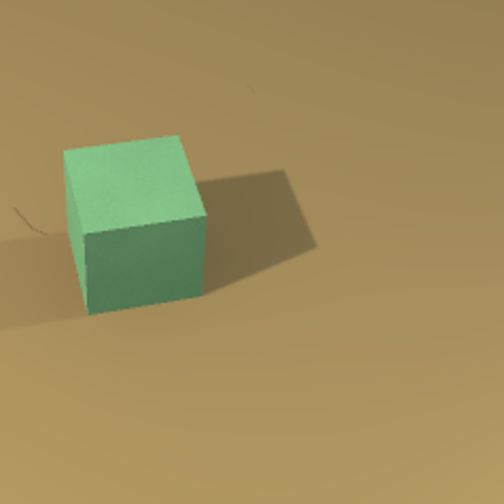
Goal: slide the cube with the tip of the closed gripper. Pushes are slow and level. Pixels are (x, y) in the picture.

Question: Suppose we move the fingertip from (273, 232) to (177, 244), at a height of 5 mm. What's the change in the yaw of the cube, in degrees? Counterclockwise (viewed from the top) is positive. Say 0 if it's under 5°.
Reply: 0
